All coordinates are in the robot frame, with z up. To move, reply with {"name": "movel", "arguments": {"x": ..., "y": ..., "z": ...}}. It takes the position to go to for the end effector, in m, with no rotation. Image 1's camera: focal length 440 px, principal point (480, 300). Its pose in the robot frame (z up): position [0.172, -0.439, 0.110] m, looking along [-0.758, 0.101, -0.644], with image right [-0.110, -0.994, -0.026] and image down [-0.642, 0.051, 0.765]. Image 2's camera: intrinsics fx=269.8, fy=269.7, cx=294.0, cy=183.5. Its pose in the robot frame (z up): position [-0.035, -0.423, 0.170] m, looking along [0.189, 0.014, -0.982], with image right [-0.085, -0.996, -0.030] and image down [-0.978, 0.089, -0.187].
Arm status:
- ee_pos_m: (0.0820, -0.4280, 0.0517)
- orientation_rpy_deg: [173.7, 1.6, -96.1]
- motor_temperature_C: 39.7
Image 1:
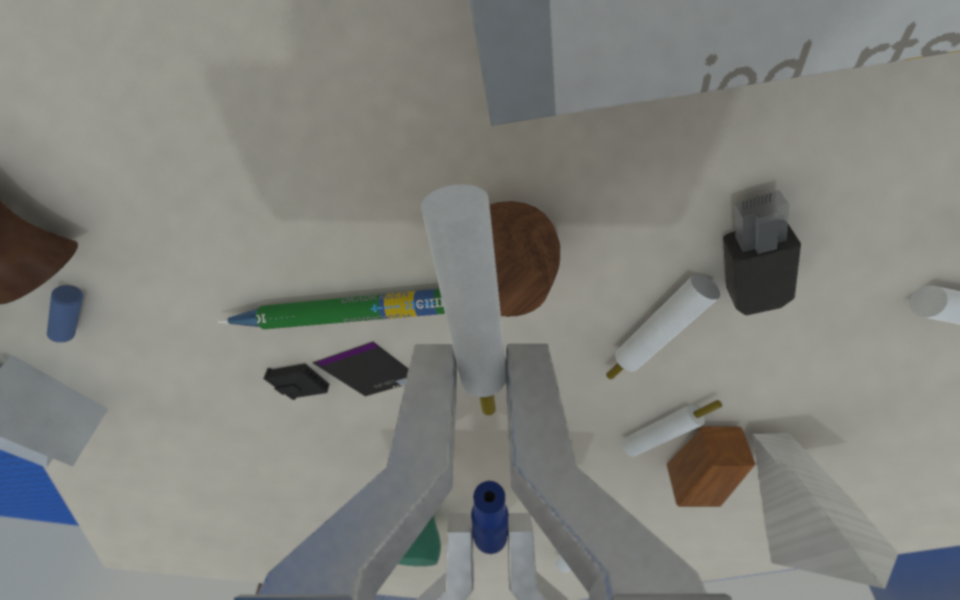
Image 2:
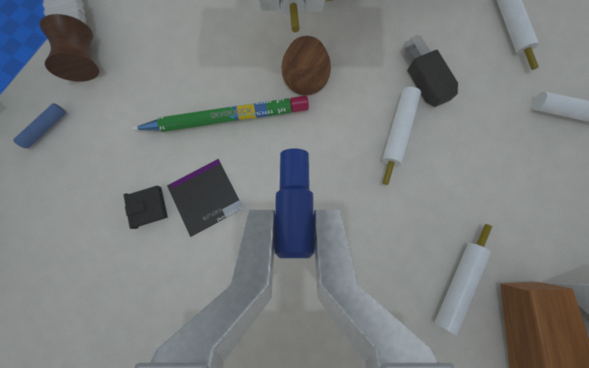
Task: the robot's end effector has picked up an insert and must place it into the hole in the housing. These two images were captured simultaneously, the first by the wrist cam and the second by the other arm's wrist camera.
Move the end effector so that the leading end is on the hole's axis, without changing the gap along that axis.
{"name": "movel", "arguments": {"x": 0.0817, "y": -0.4273, "z": 0.0487}}
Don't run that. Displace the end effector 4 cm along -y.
{"name": "movel", "arguments": {"x": 0.0820, "y": -0.4680, "z": 0.0517}}
